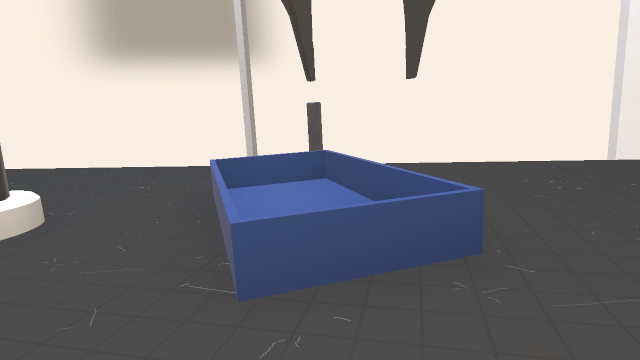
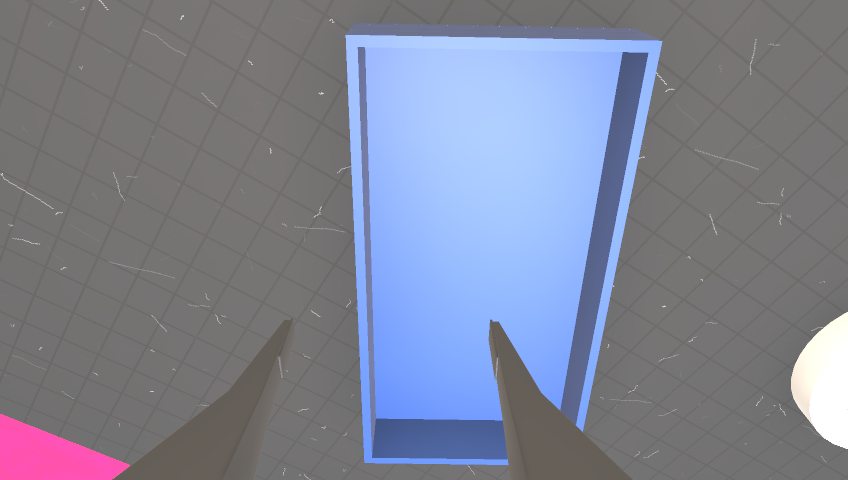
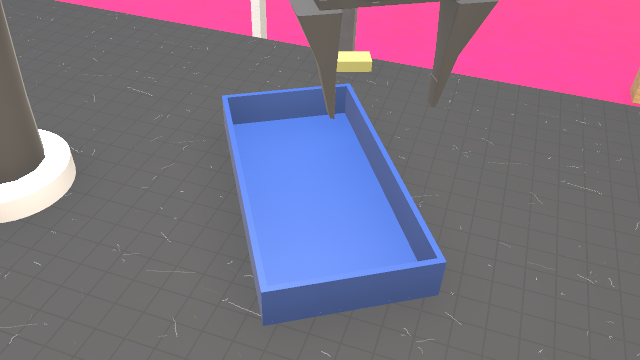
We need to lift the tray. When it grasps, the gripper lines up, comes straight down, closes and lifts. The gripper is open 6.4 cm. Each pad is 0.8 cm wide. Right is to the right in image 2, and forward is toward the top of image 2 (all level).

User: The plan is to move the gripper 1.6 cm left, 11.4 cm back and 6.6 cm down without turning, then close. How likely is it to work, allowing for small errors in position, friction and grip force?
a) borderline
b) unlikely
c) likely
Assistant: c

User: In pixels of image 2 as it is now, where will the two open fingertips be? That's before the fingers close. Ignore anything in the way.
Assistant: (313, 428) and (435, 429)
